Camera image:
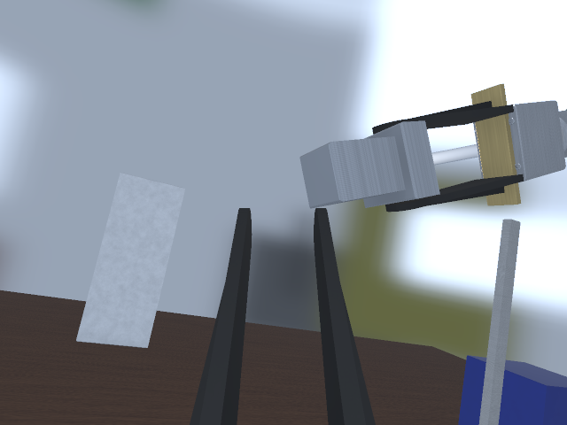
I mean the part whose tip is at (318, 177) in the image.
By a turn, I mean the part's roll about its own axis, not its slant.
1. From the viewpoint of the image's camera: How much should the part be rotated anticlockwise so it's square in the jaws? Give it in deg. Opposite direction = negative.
-5

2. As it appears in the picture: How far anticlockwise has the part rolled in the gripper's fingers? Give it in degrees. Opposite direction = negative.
5
